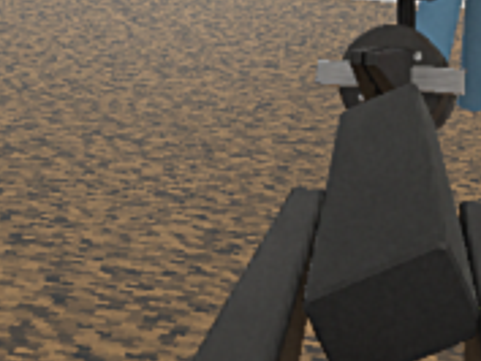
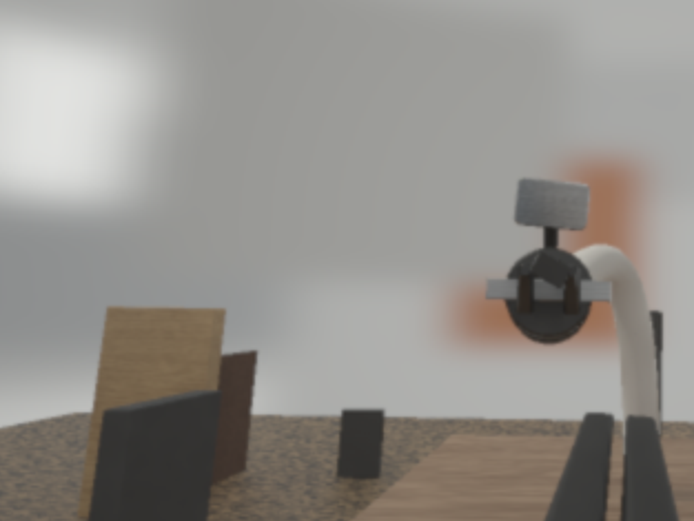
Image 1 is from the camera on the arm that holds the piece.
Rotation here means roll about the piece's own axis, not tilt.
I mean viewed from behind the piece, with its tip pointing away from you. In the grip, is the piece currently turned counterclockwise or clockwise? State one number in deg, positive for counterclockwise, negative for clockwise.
27.3
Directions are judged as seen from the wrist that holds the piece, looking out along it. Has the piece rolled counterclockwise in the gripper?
Yes
